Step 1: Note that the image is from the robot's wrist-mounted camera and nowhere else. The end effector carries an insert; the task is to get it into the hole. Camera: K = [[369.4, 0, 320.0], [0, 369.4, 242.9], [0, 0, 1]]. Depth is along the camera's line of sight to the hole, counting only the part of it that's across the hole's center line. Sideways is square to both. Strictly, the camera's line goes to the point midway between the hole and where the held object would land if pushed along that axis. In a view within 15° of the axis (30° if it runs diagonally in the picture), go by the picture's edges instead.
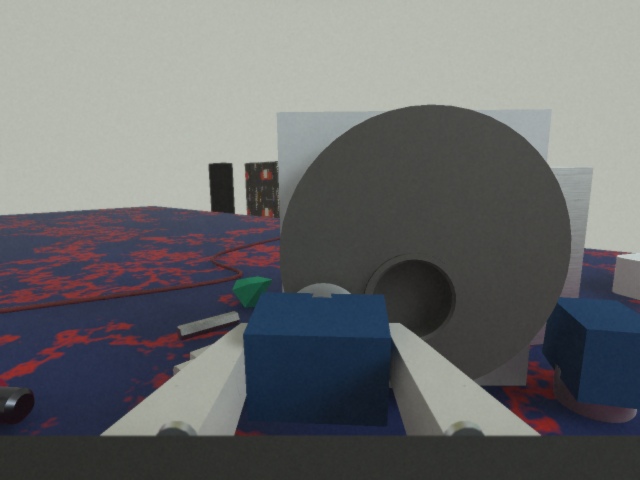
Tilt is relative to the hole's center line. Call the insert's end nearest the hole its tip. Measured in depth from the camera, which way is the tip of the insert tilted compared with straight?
Toward the camera
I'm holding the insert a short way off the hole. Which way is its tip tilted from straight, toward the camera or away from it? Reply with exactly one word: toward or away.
toward
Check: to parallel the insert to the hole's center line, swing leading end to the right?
No
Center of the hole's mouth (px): (412, 301)
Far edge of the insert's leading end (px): (336, 349)
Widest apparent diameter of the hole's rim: 81 px
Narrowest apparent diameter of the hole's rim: 76 px
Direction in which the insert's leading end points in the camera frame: [0.06, -0.23, 0.97]
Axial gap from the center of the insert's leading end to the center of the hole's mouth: 1.1 mm
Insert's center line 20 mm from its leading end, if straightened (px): (324, 346)
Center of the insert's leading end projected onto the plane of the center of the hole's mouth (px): (323, 317)
